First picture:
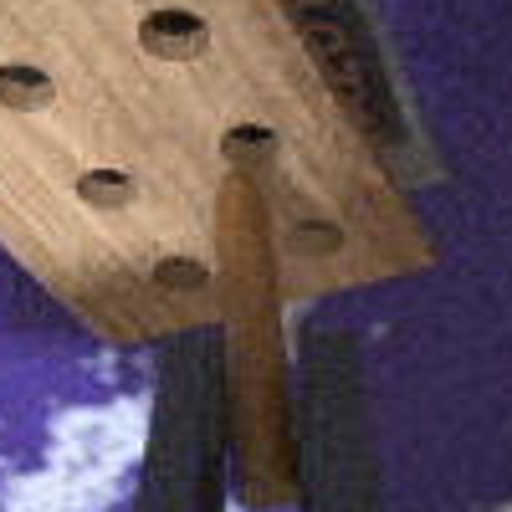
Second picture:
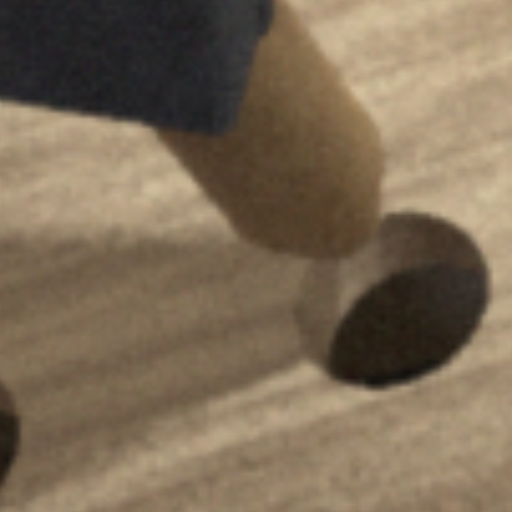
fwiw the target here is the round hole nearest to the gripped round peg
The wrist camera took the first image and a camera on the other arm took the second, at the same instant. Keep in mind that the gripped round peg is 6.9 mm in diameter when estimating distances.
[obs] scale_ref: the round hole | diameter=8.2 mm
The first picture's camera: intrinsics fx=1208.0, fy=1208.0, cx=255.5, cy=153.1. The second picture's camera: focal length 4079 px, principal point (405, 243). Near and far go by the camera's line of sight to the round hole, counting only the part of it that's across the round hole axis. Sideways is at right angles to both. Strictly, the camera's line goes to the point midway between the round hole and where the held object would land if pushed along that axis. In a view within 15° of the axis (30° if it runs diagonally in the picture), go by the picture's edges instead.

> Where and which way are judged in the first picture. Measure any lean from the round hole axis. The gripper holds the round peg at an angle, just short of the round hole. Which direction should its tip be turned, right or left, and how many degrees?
Right, 5 degrees

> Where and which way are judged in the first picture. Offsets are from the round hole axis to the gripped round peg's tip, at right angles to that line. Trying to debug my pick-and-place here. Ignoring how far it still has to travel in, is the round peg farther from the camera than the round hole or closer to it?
Farther

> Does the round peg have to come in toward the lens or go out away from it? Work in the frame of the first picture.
in

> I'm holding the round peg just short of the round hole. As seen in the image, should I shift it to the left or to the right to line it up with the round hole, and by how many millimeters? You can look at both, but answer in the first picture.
To the right, 1.5 mm

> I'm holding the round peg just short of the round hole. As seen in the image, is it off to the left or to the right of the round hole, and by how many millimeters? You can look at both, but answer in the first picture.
To the left, 1.5 mm
